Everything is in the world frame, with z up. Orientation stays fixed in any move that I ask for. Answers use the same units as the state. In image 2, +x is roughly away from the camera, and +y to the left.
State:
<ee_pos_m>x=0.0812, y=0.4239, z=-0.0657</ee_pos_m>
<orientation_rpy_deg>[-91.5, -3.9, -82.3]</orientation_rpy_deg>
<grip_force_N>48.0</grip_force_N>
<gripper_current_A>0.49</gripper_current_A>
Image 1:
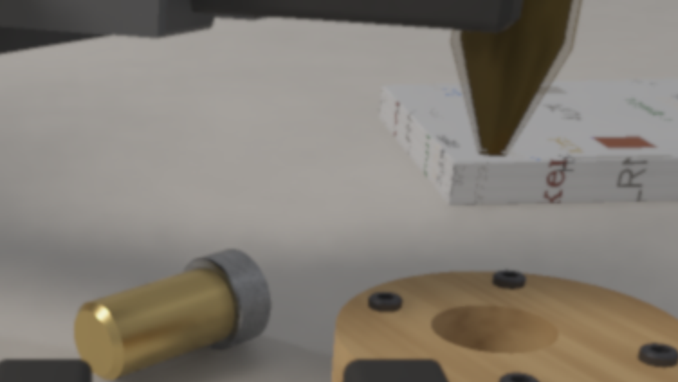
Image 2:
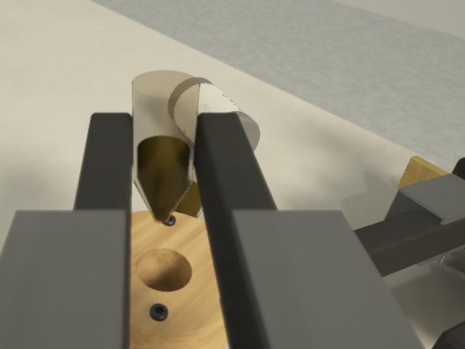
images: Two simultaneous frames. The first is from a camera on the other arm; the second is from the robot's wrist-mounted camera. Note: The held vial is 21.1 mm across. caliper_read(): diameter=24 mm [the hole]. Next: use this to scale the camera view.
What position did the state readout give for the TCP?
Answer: x=0.0812, y=0.4239, z=-0.0657
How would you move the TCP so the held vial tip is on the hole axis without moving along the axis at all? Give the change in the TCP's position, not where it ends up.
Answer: x=0.0059, y=-0.0039, z=0.0000
